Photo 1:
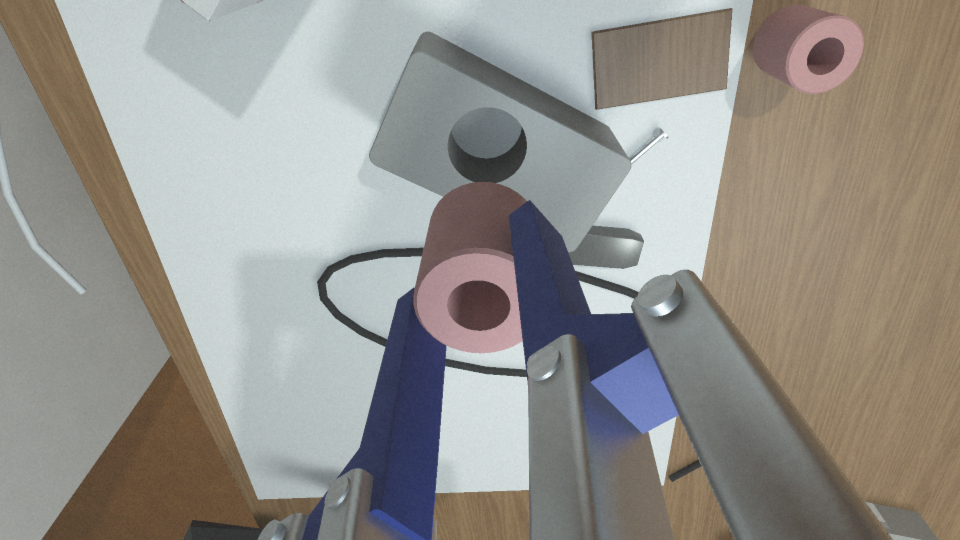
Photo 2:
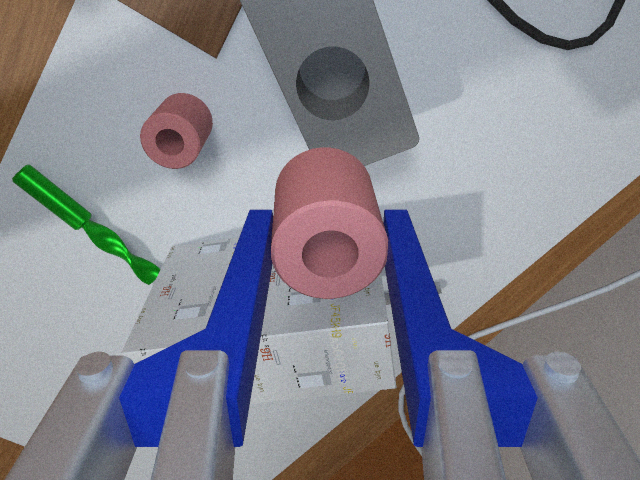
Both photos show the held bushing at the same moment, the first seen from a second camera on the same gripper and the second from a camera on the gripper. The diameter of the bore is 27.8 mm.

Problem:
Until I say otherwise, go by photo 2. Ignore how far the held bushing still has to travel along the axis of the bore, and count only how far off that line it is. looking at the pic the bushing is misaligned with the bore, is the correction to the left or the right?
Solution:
to the right
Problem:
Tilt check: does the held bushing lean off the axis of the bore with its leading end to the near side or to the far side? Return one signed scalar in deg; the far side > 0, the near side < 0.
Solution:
0
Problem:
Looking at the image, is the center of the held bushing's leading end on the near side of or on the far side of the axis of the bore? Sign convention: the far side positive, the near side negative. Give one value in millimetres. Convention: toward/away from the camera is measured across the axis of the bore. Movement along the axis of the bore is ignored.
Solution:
6
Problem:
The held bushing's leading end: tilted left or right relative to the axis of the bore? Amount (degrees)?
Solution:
Left, 3 deg
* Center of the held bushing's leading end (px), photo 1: (483,231)
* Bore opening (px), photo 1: (487,147)
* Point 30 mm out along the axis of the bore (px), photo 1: (488,180)
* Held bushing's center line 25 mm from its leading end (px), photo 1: (479,296)
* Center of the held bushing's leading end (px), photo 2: (323,193)
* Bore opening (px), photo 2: (332,84)
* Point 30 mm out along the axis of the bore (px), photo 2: (333,110)
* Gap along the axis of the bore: 76 mm
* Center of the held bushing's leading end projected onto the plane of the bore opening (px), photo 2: (325,101)
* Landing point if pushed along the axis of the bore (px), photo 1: (481,128)
